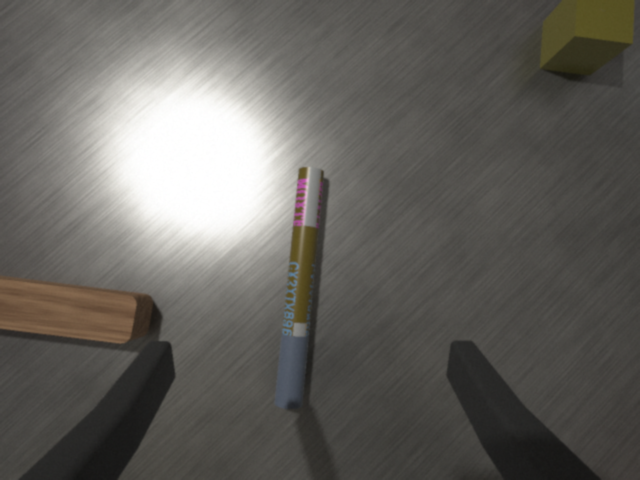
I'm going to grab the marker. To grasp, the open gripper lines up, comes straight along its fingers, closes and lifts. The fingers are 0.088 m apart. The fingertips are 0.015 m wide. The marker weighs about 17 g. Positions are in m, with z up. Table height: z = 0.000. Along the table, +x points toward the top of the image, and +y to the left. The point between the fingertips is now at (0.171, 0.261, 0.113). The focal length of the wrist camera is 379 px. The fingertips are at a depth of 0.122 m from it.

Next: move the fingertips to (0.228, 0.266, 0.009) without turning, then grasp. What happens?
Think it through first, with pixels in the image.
Open fingertips: (231, 228) and (376, 229)
Their height above the table: 0.009 m
Way in: clear.
The fingers overlap it by 0.012 m from their tips.
Width at the pads: 0.016 m
Once gripped, the pads press on it about 5° from head-on.
Weight: about 17 g
Center of mass: (300, 284)
The pads can hold that.
Answer: It's held firmly, and lifts cleanly.
